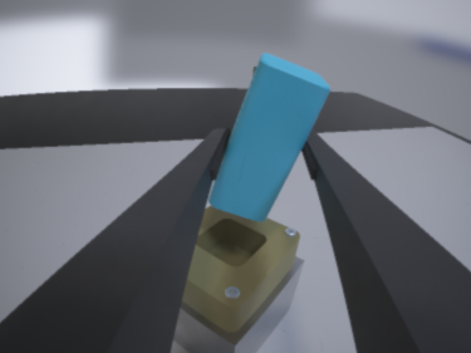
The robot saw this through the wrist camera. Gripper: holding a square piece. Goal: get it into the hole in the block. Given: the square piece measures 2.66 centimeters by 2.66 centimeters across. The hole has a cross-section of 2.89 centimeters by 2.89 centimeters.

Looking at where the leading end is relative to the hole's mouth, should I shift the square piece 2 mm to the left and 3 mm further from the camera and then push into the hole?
Not yet. That move goes the wrong way. Tilt the square piece's tail end 15° to the left and 4° further from the camera, pivoting on its leading end. Turn it 32° clockwise, as seen from its tail end. Move the square piece 2 mm to the left and 3 mm nearer to the camera. Then slide it straight in.

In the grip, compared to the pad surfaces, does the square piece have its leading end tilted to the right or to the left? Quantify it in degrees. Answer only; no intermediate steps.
left, 21°

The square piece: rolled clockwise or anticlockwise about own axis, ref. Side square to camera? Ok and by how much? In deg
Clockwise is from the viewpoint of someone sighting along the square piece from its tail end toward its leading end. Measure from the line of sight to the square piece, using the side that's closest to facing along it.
anticlockwise, 9°

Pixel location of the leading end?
x=239, y=197

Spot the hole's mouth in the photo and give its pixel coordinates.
x=231, y=240

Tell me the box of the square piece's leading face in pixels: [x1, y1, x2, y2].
[208, 174, 264, 223]

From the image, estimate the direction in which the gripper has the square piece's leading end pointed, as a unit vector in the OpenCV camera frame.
[-0.36, 0.85, 0.38]

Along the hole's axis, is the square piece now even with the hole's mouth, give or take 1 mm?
no

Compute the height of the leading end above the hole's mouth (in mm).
24 mm

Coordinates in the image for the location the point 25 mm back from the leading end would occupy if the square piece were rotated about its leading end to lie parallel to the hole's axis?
x=243, y=148
